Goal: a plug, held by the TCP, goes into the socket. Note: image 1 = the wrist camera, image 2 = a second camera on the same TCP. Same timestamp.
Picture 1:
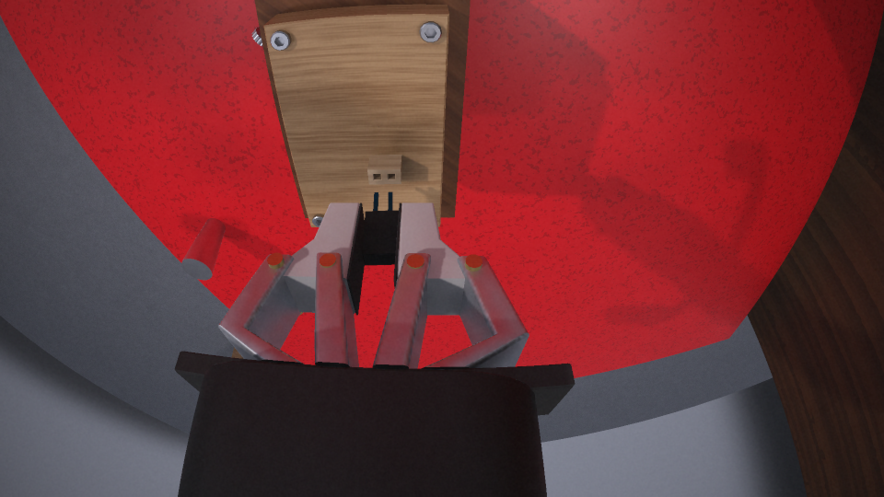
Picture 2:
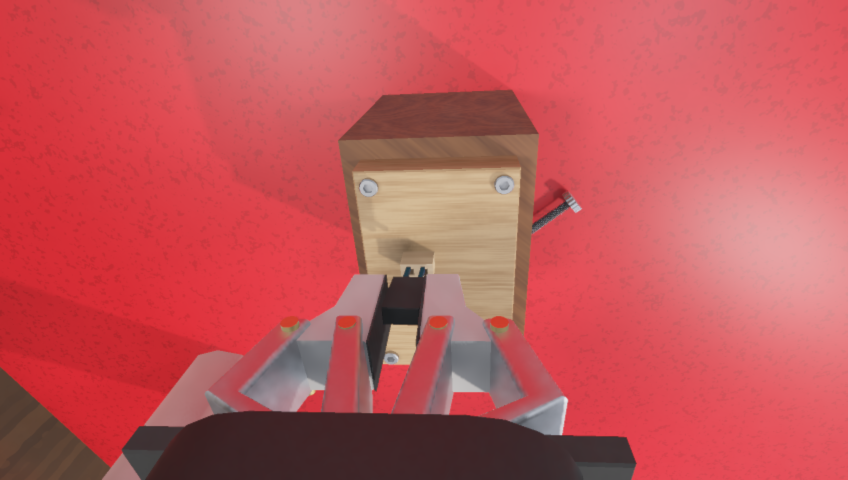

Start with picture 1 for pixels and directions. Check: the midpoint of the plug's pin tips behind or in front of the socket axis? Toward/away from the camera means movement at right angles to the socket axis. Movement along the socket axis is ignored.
Behind
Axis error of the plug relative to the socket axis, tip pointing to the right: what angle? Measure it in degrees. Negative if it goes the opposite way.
-3
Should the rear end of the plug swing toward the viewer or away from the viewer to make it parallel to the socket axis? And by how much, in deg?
Toward, 3°
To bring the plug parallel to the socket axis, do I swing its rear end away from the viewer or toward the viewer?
Toward
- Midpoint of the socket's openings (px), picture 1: (384, 177)
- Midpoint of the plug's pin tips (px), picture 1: (383, 193)
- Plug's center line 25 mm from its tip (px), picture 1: (381, 249)
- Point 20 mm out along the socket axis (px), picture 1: (380, 216)
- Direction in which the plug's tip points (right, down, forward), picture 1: [-0.06, -0.78, 0.62]
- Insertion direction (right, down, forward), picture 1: [-0.02, -0.74, 0.67]
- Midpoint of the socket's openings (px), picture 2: (416, 272)
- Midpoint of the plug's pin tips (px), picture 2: (415, 268)
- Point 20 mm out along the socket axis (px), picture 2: (410, 306)
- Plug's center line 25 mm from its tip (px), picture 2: (403, 308)
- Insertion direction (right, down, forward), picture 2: [0.07, -0.49, 0.87]
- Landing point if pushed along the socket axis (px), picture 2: (417, 262)
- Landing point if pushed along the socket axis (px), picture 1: (384, 186)
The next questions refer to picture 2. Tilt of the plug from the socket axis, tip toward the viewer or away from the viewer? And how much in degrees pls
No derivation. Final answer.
Away, 3°
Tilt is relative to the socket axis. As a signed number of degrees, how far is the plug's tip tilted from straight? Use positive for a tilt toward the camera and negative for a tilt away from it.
-3°
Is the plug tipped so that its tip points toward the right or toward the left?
Its tip points toward the right.
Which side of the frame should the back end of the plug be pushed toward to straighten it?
Right
